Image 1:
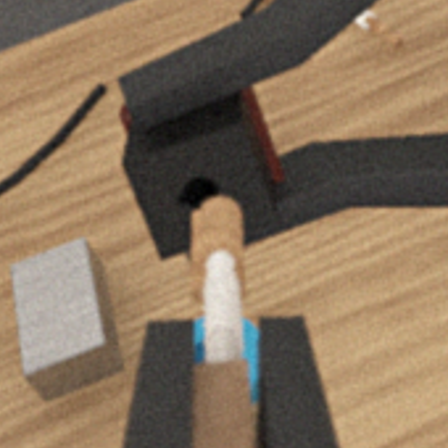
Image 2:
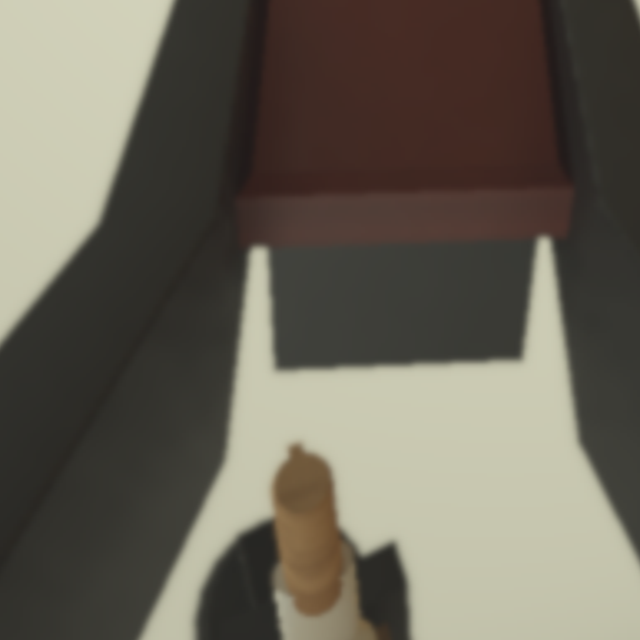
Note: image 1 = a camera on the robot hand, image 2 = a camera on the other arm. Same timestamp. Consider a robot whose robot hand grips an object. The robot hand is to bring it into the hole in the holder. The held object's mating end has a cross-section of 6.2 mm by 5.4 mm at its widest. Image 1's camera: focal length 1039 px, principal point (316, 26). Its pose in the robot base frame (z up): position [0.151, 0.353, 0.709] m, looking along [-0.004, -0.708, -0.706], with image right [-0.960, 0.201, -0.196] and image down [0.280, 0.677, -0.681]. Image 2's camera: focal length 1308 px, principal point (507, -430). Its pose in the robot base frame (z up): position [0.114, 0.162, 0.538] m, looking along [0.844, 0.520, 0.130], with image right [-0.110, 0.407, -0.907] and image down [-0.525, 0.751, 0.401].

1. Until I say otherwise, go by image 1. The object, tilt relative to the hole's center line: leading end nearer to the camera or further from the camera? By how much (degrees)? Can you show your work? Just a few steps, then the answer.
Leading end at (220, 212)
30 mm back along its center line: (224, 354)
If it were straight, that would be at (219, 343)
The difference has a component of 11.1 px further from the camera
At about 8.4 px/mm, that's 11.1 / 8.4 = 1.3 mm
Its rear end leans asin(1.3 / 30) = 2° that way, so its leading end points nearer to the camera
Answer: nearer, 2 degrees
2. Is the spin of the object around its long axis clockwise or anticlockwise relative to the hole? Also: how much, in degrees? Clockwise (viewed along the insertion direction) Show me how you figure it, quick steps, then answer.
Across its leading end, its midline runs from (199, 214) to (240, 210)
Matched to the hole, that would run from (200, 219) to (239, 206)
So it's rolled about 15° clockwise
Answer: clockwise, 15 degrees
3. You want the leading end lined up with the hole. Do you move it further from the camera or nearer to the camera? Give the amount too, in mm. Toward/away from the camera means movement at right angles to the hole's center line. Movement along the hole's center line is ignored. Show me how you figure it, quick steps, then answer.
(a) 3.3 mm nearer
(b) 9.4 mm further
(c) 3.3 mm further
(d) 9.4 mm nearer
Image 1: leading end at (220, 212), hole at (200, 193)
Image 2: leading end at (301, 482), hole at (399, 235)
Let g be the gap along the axis, d the offset away from image 1's camera, and s the offset to the right in image 1
s ≈ 2.8 mm
In image 1 it looks 2.4 mm out along the axis: 0.43 g + 0.9 d - 0.02 s = 2.4
In image 2 it looks 18.5 mm out along the axis: 0.52 g - 0.33 d + 0.79 s = 18.5
Solving: g = 25.4 mm, d = -9.4 mm
Answer: b
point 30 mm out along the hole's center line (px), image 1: (196, 294)
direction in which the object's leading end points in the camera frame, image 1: [-0.10, -0.32, 0.94]
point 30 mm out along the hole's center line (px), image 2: (392, 430)
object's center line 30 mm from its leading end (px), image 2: (322, 634)
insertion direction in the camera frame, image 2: [0.06, -0.85, -0.52]
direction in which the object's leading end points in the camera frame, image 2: [0.01, -0.85, -0.52]
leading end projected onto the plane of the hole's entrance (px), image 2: (295, 315)
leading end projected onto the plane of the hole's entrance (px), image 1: (220, 138)
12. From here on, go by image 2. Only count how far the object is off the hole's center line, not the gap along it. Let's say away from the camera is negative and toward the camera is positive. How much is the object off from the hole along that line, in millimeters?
+5.7 mm
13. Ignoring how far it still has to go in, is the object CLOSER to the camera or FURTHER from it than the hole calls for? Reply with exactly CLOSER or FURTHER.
CLOSER
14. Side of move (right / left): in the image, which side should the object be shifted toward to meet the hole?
Right
